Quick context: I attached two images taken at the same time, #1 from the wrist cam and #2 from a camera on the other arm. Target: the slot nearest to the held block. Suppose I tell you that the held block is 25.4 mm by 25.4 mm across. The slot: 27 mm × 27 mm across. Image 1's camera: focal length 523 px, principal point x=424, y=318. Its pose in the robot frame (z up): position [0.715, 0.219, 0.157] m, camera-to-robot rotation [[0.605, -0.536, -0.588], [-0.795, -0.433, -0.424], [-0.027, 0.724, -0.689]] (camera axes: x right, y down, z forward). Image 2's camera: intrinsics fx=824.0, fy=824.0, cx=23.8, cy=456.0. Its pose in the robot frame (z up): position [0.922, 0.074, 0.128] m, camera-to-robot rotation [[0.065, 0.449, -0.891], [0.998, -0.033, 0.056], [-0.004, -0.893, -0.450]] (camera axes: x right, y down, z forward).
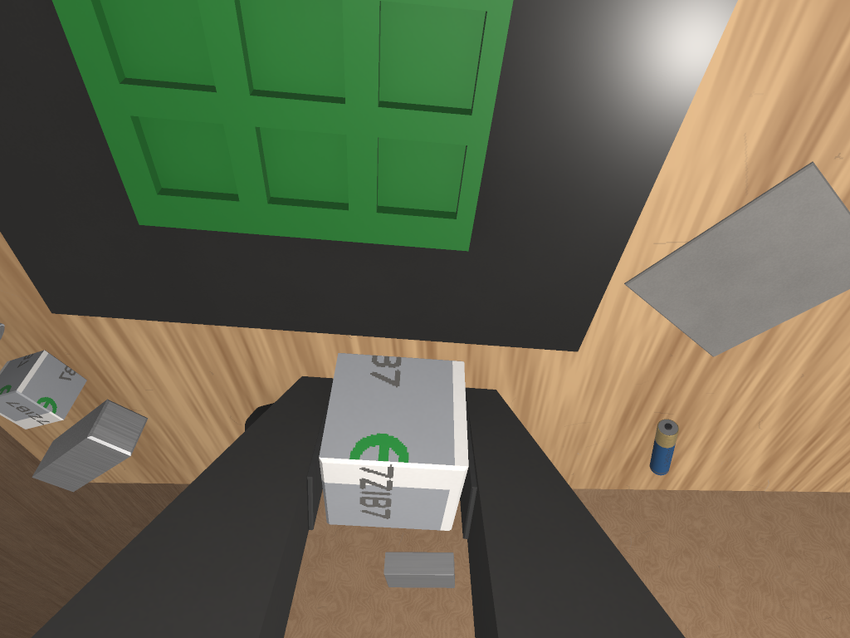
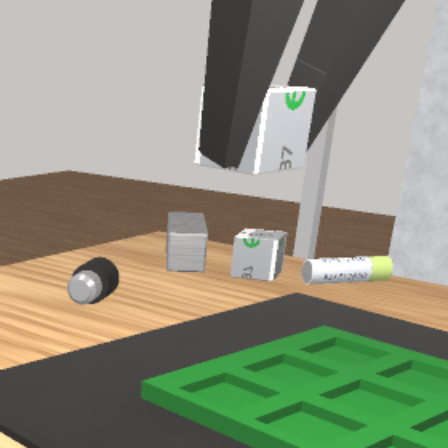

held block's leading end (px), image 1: x=398, y=393
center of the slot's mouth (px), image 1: x=419, y=180
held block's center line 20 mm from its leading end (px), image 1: x=393, y=477
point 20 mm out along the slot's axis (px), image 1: x=417, y=218
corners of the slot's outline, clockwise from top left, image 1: x=377, y=137, x=467, y=145, x=456, y=219, x=376, y=212
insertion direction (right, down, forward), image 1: [0.03, -0.72, 0.69]
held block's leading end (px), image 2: x=248, y=166
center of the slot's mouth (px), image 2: x=229, y=390
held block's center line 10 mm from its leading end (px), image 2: x=252, y=135
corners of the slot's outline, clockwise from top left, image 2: x=177, y=387, x=225, y=372, x=281, y=393, x=233, y=410
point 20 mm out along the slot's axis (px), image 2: x=235, y=339
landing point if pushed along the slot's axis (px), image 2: x=223, y=386
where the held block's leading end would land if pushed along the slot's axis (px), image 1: x=413, y=191
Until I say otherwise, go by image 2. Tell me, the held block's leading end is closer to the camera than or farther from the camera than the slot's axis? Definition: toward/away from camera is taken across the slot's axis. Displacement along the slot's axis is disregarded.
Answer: farther
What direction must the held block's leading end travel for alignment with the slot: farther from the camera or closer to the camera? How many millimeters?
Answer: closer, 4 mm
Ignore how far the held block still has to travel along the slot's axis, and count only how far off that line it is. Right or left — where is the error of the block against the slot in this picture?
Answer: Left
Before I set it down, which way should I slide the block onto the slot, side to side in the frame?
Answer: Right
